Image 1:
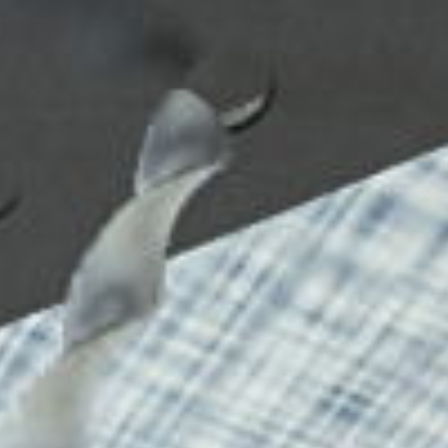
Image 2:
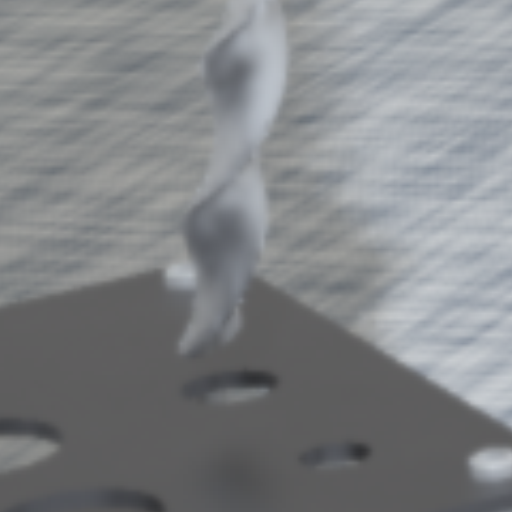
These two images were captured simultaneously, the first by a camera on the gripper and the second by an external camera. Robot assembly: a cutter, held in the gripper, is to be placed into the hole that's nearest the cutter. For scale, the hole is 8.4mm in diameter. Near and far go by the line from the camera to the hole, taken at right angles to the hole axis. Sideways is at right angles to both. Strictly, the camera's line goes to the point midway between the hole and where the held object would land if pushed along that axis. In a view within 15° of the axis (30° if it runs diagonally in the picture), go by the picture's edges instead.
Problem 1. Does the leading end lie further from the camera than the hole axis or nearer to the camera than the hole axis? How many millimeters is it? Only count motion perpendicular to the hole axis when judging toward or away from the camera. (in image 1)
Nearer, 2.3 mm
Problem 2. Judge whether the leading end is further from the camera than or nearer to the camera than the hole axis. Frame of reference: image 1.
Nearer
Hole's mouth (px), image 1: [227, 92]
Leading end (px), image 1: [200, 118]
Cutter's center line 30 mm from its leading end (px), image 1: [78, 374]
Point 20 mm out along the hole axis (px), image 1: [279, 218]
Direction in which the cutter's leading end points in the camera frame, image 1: [0.36, -0.73, 0.58]
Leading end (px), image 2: [209, 335]
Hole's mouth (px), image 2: [229, 386]
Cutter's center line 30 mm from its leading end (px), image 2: [242, 71]
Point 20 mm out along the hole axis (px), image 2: [202, 159]
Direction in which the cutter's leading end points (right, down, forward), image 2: [-0.14, 0.76, 0.64]
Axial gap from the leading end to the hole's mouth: 5.8 mm
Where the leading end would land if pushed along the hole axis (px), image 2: [217, 401]
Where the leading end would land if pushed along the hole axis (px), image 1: [187, 84]
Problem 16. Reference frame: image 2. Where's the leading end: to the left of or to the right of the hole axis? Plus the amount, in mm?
Left, 1.1 mm
